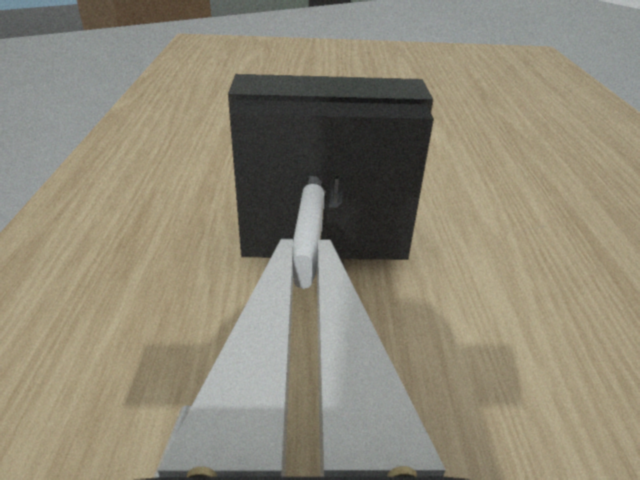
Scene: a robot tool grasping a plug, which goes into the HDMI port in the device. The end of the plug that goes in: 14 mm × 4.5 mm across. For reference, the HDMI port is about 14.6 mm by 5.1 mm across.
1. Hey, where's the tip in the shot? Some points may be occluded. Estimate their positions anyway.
(315, 191)
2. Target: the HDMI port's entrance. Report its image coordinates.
(336, 192)
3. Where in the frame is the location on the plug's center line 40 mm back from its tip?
(305, 256)
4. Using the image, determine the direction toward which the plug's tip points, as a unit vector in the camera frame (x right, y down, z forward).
[0.08, -0.61, 0.79]
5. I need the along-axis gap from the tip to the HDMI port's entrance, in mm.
3.2 mm
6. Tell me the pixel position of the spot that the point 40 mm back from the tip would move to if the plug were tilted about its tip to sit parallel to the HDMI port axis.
(316, 255)
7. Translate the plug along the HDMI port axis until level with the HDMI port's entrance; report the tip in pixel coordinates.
(315, 187)
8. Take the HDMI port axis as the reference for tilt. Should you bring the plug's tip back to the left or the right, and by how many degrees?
The left, 5.4°
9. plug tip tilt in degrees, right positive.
5.4
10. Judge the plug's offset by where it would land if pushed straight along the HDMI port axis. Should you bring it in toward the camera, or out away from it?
Out away from it
